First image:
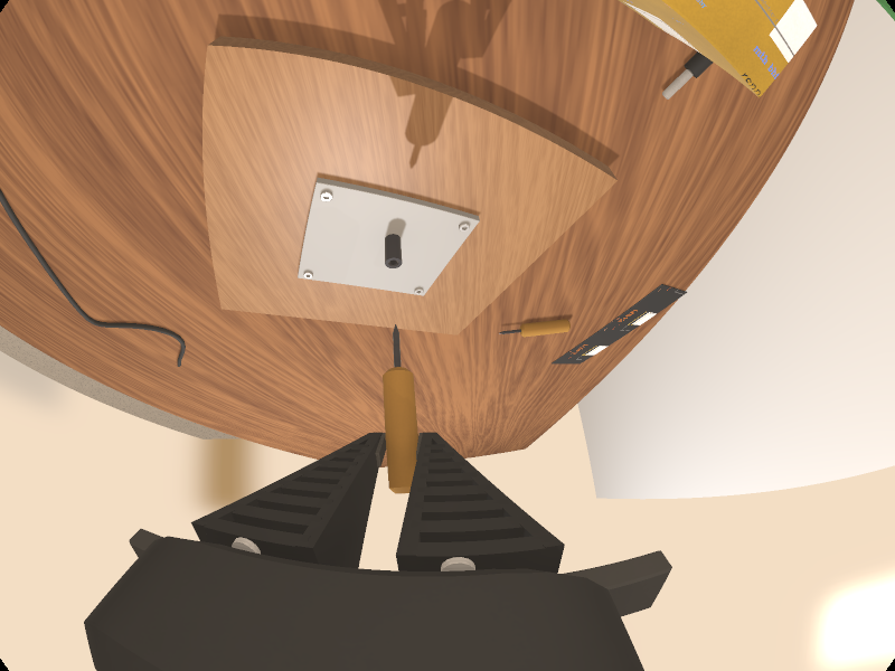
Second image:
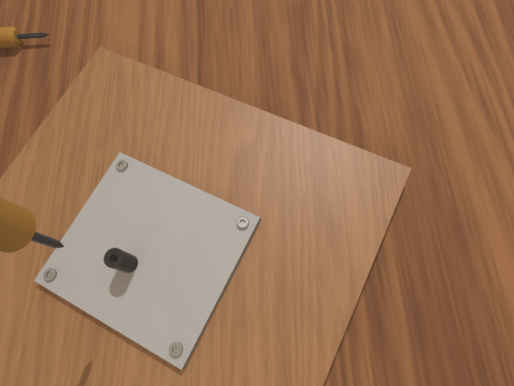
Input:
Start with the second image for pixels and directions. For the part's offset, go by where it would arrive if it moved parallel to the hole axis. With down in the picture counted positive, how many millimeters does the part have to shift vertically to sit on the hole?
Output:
-2.2 mm
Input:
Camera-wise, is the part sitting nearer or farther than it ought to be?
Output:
nearer
